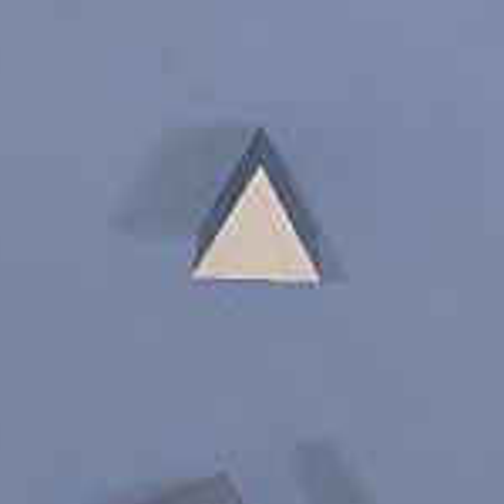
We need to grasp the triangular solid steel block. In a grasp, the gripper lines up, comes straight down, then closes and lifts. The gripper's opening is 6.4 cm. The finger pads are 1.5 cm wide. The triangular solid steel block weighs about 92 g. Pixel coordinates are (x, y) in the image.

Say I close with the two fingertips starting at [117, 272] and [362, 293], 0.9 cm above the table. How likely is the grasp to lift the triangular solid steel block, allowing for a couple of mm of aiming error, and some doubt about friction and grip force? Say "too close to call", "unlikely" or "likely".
unlikely
